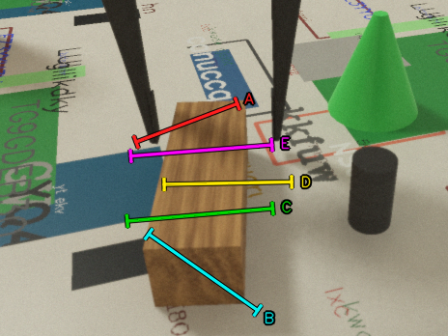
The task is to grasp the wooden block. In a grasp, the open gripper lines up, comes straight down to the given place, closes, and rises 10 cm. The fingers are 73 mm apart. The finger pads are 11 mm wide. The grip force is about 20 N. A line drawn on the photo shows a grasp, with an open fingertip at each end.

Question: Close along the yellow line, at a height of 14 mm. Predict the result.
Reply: It's held firmly, and lifts cleanly.
